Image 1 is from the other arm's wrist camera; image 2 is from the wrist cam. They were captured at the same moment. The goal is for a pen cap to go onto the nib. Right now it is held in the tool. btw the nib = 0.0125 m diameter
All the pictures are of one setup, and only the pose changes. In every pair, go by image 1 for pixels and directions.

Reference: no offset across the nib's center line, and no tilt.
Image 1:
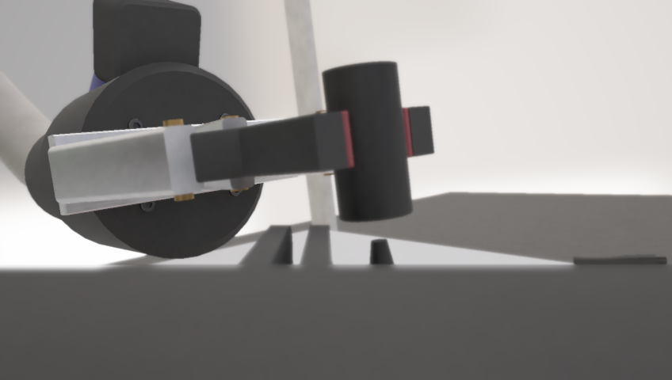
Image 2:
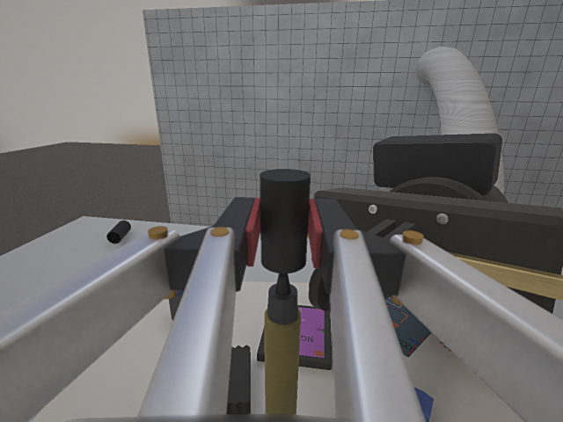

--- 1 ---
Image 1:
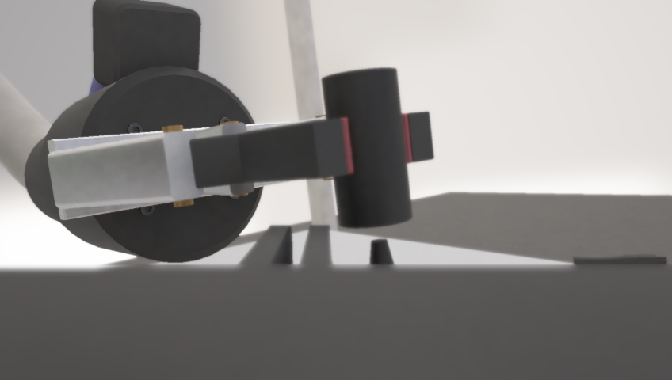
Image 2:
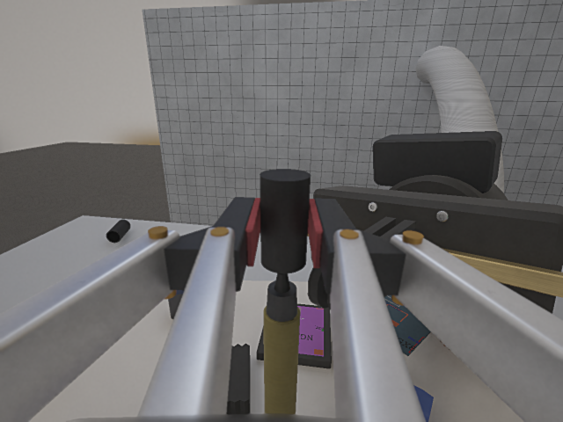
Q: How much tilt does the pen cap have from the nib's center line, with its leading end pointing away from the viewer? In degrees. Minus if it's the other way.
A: 0
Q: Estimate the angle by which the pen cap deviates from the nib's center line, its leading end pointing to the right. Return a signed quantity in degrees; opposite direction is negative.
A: 0
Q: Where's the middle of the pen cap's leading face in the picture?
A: (375, 221)
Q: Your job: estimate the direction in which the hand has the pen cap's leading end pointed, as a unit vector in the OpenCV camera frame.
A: [0.12, 0.99, 0.09]

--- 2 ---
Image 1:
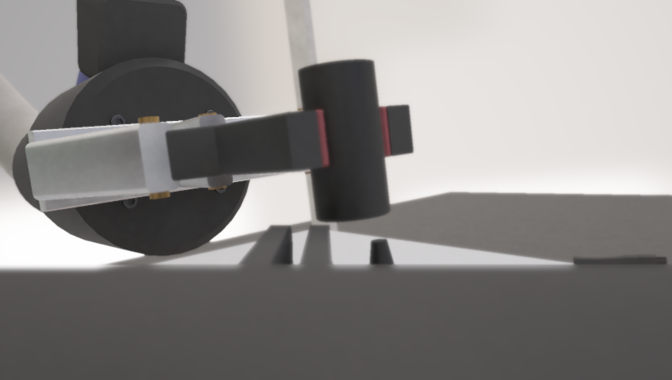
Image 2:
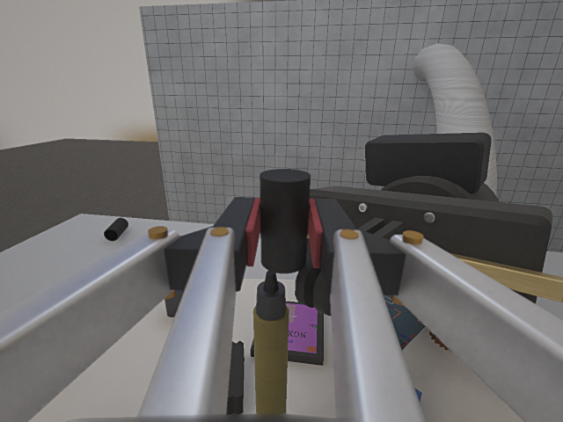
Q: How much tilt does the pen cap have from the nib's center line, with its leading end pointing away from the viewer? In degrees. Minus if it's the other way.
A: 0
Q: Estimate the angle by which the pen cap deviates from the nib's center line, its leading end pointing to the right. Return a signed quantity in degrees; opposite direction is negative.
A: 0
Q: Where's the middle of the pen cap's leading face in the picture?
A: (353, 215)
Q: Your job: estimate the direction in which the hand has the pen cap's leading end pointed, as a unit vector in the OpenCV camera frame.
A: [0.12, 0.99, 0.09]

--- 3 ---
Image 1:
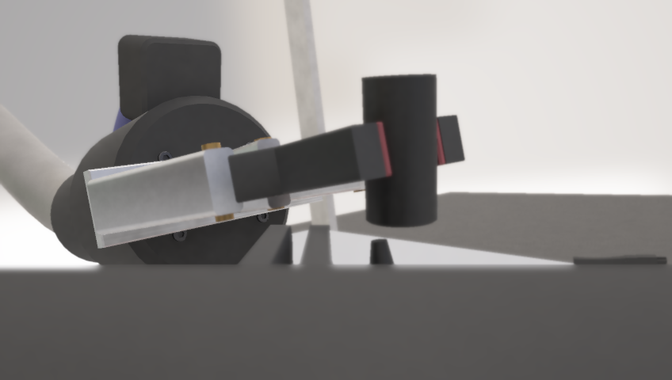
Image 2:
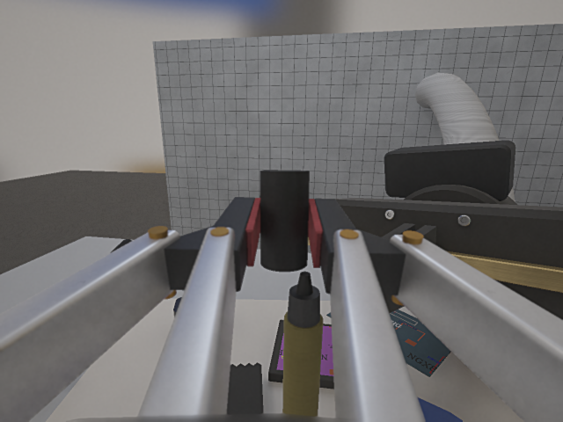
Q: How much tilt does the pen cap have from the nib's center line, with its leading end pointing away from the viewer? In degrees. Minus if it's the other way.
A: +4
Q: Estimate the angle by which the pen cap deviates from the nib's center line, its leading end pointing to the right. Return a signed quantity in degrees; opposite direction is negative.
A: -5
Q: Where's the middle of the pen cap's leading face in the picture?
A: (401, 219)
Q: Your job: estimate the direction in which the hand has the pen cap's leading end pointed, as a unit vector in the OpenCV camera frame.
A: [0.04, 0.98, 0.17]

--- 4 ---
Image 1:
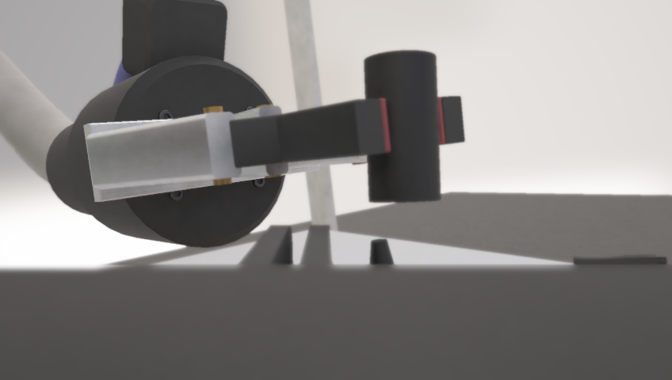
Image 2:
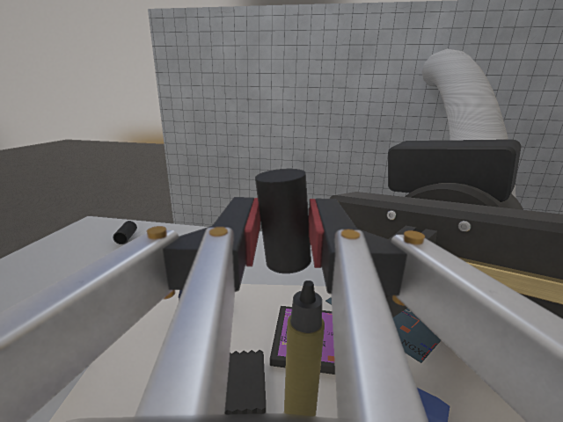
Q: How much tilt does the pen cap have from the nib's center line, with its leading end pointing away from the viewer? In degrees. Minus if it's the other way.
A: -5
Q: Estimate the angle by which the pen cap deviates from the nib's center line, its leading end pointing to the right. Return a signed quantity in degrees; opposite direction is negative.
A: -4
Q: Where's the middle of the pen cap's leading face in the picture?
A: (404, 201)
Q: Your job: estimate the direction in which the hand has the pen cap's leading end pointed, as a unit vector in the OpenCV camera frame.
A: [0.04, 1.00, 0.01]

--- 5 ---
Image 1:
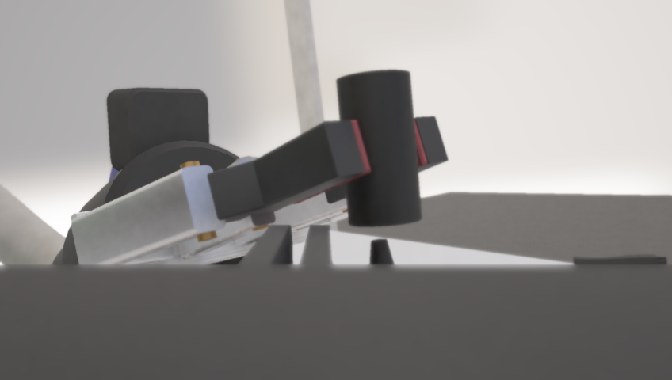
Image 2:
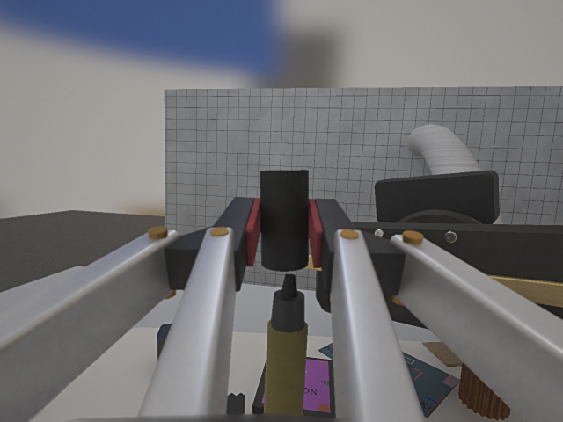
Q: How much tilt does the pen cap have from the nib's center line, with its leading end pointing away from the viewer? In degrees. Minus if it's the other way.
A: -3
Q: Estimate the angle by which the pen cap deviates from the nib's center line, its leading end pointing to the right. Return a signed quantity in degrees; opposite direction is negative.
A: -2
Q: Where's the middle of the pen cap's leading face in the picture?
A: (385, 222)
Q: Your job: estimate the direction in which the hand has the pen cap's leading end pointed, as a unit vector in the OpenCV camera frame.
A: [0.09, 1.00, 0.04]
